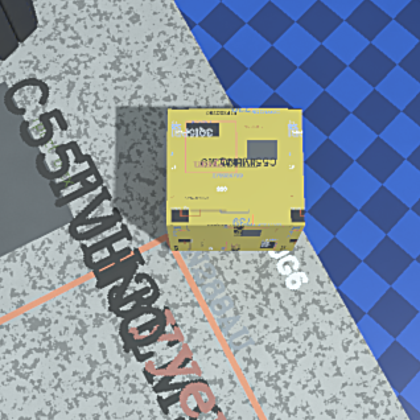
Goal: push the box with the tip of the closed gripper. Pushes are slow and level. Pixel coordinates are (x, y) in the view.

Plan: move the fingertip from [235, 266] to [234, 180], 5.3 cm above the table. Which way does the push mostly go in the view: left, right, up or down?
up

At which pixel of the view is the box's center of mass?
[233, 183]

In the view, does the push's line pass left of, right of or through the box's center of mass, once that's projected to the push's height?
Through it

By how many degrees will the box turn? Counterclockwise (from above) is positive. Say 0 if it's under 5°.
0
